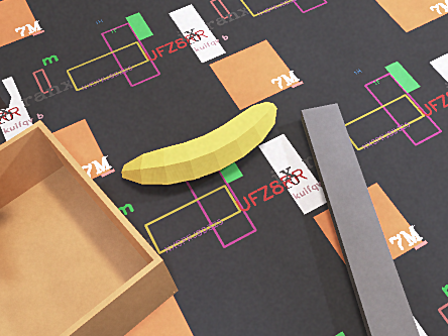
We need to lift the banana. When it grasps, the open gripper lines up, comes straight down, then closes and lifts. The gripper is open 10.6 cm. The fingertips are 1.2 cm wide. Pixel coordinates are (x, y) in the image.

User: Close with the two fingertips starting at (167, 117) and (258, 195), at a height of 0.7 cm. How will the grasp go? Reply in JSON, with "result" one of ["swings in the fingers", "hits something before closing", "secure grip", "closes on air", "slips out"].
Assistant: {"result": "secure grip"}
